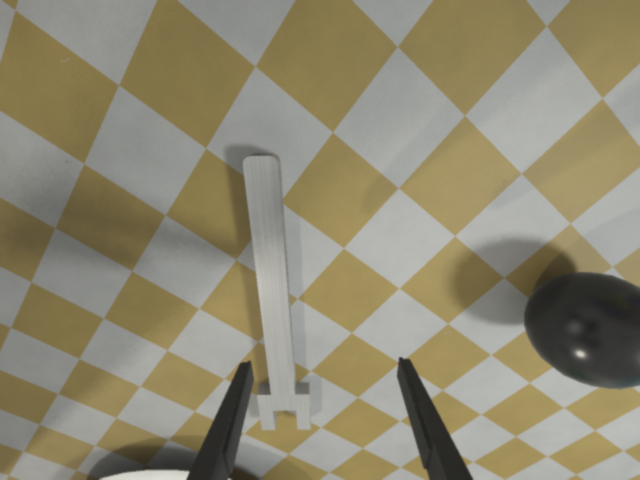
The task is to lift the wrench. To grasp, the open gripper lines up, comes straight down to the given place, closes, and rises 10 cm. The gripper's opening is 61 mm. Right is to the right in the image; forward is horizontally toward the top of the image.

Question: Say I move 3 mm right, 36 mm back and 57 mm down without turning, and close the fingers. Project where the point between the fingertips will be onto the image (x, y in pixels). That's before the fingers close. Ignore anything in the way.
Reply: (328, 336)

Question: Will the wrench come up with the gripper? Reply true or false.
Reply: false

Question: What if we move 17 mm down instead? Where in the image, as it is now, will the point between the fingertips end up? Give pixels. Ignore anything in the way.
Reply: (324, 338)

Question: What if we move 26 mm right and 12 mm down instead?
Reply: (382, 346)

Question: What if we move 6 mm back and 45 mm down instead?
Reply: (323, 311)

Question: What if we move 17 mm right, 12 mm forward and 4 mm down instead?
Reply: (365, 339)

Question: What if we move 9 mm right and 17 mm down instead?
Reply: (342, 338)

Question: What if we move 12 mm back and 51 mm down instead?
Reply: (323, 313)

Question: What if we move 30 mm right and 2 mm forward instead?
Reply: (397, 363)
